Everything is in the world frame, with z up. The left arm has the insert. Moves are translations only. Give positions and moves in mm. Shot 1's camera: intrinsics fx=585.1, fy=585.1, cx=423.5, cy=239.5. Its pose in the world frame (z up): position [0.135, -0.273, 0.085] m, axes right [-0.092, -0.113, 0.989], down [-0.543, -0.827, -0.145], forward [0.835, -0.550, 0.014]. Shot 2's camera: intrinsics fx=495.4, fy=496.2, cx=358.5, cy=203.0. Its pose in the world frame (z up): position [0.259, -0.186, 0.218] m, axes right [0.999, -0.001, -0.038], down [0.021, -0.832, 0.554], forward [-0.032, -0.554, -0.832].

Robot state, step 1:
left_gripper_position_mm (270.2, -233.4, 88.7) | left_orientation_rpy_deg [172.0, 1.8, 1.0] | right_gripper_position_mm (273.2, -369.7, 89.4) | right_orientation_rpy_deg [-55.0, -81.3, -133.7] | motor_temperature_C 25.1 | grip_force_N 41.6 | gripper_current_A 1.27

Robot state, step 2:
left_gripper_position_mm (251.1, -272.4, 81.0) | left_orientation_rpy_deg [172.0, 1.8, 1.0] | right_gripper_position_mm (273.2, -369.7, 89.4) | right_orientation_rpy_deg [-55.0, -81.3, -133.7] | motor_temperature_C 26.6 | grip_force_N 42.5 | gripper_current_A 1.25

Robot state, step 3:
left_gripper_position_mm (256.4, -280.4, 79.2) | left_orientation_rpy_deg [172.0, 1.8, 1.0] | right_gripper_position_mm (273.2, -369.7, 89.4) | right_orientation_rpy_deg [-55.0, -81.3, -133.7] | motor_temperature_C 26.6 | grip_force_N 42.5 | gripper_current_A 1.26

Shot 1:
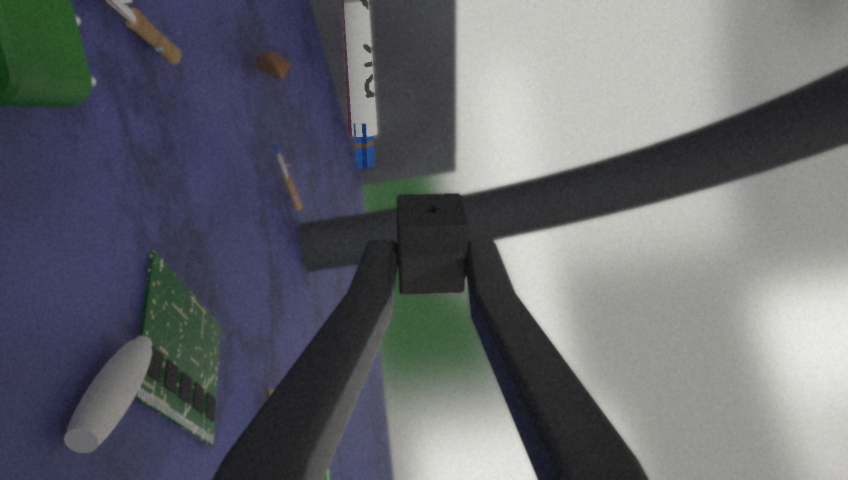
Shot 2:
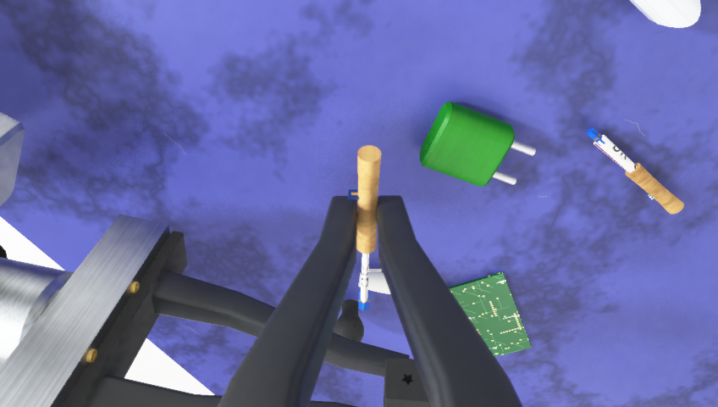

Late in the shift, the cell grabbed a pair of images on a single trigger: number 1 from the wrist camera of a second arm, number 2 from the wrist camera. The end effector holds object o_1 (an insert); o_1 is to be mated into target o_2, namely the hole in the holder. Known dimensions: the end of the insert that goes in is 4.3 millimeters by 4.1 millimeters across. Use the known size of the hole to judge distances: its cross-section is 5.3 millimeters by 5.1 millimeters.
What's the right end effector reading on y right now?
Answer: -369.7 mm
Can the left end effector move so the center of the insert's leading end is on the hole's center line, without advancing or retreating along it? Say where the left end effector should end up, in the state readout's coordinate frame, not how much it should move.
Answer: (274.8, -282.5, 96.4)
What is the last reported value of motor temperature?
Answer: 26.6 C
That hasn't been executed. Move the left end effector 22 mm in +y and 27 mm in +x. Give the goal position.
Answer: (283.4, -258.4, 79.2)
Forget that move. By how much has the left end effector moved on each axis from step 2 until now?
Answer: (5.3, -8.0, -1.8)
